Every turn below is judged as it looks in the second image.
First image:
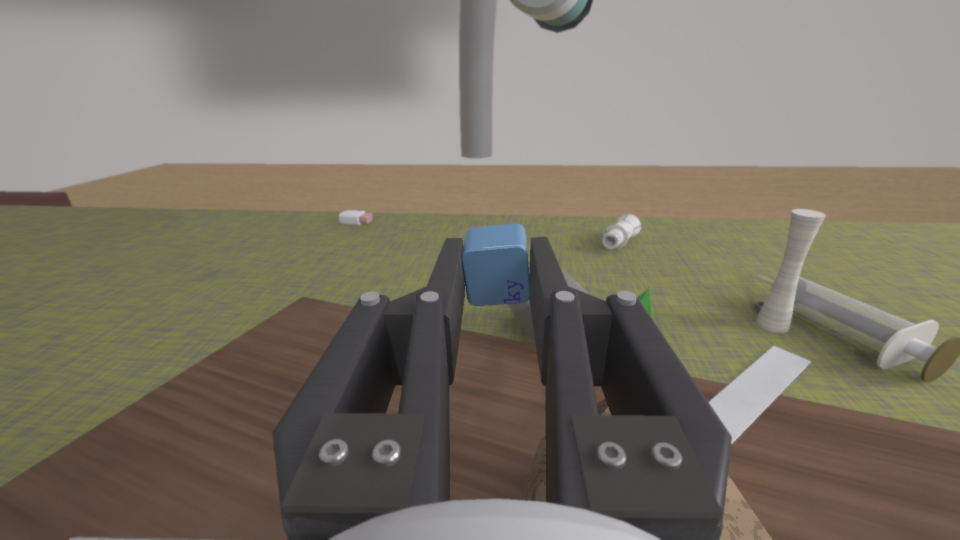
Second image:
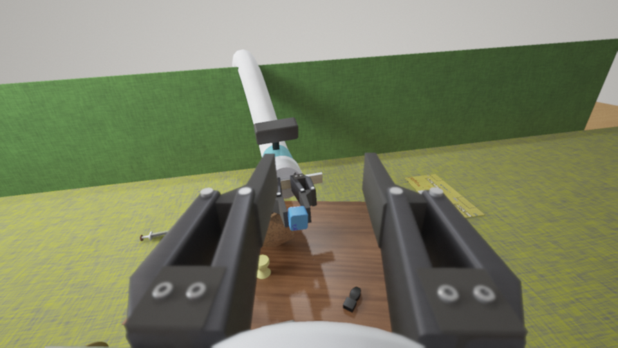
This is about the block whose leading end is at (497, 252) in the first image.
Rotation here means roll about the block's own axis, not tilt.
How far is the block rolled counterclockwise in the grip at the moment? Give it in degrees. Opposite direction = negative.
-6

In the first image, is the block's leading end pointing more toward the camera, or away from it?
away

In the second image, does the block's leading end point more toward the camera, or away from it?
toward
